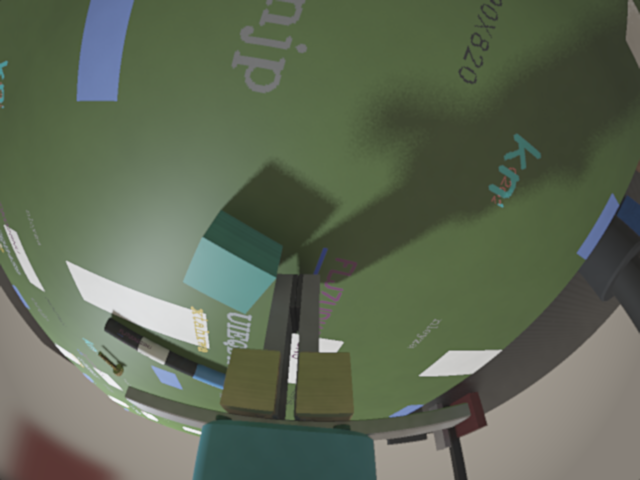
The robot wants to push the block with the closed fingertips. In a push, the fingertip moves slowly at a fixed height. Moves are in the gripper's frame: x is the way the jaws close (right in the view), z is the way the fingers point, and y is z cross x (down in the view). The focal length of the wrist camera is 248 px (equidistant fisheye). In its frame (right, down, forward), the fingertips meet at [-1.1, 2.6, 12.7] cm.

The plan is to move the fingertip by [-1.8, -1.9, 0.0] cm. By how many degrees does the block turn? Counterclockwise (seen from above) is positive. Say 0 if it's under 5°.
36

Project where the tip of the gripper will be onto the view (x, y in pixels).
[260, 260]

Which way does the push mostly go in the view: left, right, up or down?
left

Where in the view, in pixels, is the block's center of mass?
[231, 264]

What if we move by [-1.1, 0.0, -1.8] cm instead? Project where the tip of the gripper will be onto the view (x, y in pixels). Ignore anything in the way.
[274, 315]

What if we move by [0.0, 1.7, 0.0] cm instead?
[300, 309]

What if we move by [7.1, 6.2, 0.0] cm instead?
[400, 346]

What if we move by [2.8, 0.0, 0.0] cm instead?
[353, 289]
